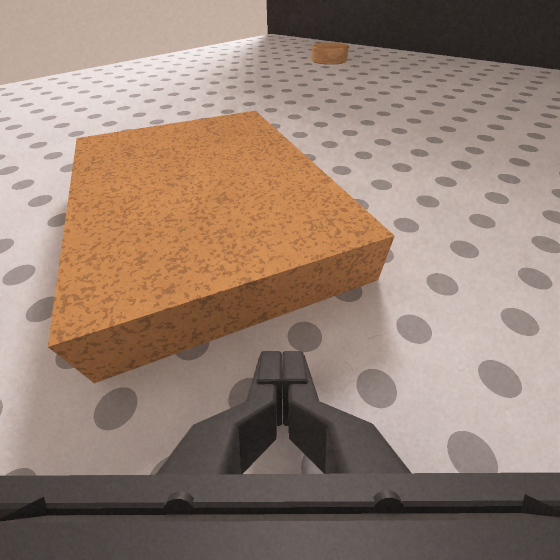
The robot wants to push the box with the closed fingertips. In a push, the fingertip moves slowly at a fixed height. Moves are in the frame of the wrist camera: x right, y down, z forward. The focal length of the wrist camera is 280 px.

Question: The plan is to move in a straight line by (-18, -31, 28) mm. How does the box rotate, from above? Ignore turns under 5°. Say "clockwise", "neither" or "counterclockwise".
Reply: neither

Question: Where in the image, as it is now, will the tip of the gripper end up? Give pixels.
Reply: (243, 286)

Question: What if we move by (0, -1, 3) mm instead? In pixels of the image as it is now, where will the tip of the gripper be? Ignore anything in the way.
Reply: (282, 364)

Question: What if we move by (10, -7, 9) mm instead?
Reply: (306, 347)
